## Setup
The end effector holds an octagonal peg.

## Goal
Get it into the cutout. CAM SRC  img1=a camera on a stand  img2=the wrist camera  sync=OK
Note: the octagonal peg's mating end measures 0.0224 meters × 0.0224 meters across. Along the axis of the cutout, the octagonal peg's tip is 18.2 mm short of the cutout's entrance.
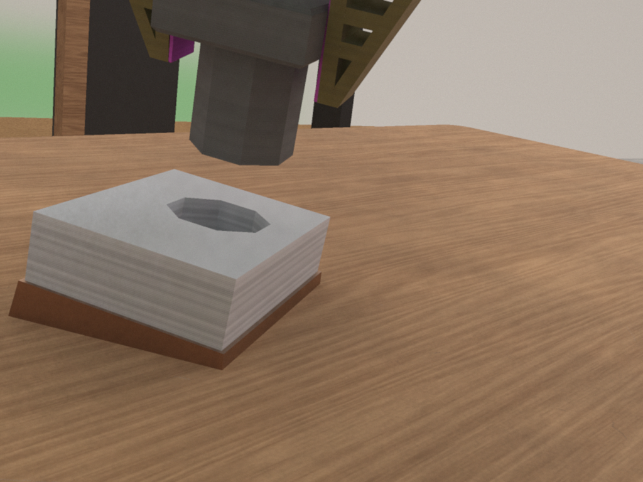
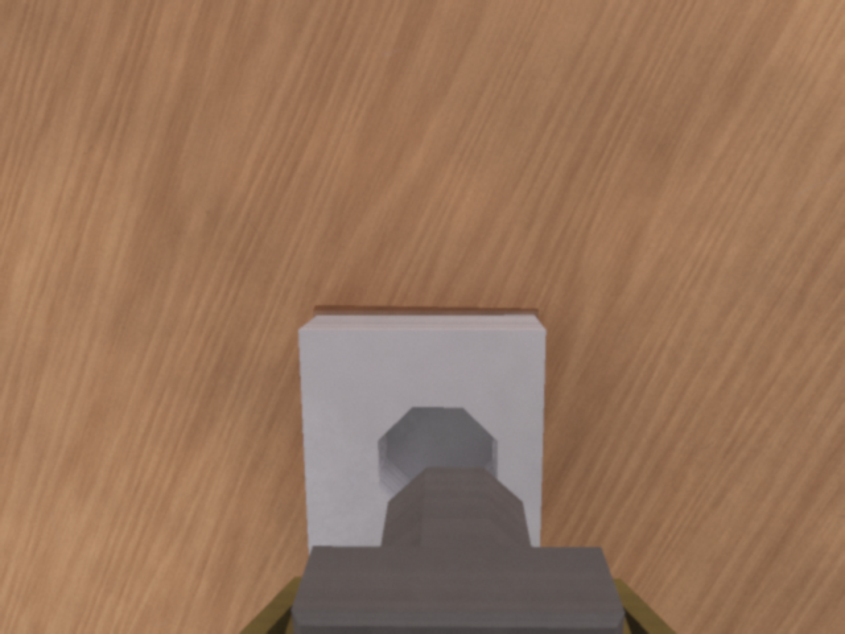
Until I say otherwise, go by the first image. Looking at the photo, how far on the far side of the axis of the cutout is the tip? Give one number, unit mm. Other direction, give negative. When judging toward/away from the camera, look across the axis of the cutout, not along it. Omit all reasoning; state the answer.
-3.8

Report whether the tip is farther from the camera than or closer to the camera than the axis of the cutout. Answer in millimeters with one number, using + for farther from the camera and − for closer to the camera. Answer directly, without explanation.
-3.8

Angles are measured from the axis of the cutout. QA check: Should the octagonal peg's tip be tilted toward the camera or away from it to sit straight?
The tip should be tilted 7° toward the camera.

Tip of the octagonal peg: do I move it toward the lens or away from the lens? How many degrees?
Toward the lens, 7°

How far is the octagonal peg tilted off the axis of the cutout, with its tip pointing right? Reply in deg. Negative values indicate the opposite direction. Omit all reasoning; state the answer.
3

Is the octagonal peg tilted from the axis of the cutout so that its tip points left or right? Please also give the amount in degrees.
3° right
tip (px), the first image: [241, 147]
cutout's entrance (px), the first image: [218, 214]
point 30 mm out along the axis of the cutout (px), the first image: [242, 93]
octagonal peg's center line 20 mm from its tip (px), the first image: [253, 62]
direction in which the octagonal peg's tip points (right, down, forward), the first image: [-0.18, 0.89, 0.41]
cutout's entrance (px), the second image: [437, 464]
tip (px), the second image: [455, 525]
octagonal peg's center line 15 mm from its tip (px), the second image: [456, 592]
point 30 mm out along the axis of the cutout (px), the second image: [433, 549]
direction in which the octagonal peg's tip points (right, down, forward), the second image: [0.03, -0.30, 0.95]
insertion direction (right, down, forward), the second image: [0.04, -0.17, 0.98]
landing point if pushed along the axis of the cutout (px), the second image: [454, 477]
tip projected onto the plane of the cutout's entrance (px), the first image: [226, 220]

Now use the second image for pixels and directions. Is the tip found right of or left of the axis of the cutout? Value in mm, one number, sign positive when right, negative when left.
3.4

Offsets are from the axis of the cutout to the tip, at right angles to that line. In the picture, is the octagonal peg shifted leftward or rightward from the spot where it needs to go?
It's shifted rightward.
